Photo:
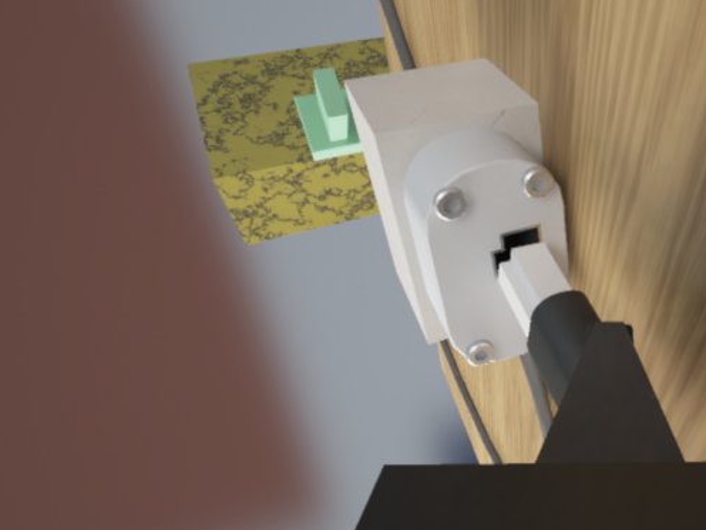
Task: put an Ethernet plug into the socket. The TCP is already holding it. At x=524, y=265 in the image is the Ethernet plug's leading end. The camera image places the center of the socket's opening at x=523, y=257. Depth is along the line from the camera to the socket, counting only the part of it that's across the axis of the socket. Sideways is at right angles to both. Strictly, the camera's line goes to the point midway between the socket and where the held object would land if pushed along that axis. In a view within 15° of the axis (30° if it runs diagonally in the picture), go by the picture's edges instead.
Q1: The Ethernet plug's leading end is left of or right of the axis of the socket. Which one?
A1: left
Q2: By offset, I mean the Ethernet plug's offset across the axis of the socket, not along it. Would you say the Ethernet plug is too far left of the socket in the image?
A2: Yes
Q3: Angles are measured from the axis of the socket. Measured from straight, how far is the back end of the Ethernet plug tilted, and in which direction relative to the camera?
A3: 14°, away from the camera
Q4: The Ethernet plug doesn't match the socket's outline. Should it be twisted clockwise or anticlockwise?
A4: anticlockwise
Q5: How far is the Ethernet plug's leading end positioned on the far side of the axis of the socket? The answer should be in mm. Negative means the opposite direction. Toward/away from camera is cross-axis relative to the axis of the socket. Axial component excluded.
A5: 1
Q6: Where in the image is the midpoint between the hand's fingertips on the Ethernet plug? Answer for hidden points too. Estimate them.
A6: x=610, y=407
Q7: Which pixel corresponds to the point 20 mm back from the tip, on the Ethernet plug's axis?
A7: x=566, y=341
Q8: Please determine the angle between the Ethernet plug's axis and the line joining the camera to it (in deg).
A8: 52°
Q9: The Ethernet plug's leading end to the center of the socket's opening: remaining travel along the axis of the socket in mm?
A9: 2 mm
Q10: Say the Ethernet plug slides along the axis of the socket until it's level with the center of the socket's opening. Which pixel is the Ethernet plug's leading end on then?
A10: x=521, y=261
